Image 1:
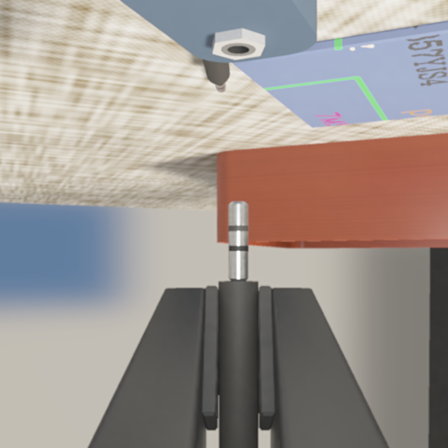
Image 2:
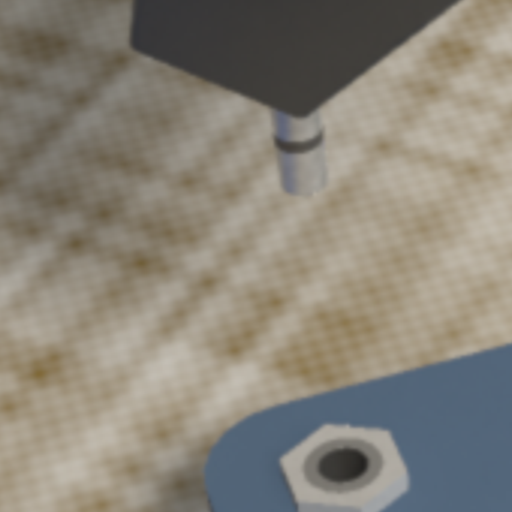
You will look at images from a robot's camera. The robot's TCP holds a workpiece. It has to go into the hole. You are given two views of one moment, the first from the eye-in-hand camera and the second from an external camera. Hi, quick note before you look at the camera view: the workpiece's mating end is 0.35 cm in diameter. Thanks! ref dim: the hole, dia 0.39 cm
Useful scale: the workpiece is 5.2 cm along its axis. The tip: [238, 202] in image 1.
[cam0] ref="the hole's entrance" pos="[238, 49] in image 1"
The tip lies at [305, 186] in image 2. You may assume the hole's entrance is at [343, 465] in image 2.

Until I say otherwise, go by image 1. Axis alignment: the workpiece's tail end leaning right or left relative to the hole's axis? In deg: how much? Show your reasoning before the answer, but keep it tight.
Tip at [238, 202]
30 mm back along its center line: [238, 371]
If it were straight, that would be at [238, 371]
The difference has a component of 0.0 px right
At about 5.63 px/mm, that's 0.0 / 5.63 = 0.0 mm
Its tail end leans asin(0.0 / 30) = 0° that way
Answer: 0°

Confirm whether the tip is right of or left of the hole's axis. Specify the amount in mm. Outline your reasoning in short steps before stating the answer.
Tip at [238, 202], hole at [238, 49]
Gap along the axis ≈ 26.7 mm
Pushed straight in, it lands at [238, 49]
Its miss has a component of 0.1 px right
Scale that way ≈ 5.71 px/mm
Offset = 0.1 / 5.71 = 0.0 mm
Answer: 0.0 mm

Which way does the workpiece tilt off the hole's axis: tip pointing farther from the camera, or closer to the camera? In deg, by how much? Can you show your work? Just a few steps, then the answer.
If it were straight, the workpiece would be seen about 84° from end-on
It's seen about 84° from end-on
Its tail end leans 84 - 84 = 0°
Answer: 0°

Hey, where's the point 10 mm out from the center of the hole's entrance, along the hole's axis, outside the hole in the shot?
[238, 107]

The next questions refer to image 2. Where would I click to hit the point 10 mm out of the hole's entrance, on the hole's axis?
[329, 365]

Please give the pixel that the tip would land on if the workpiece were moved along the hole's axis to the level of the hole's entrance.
[343, 465]
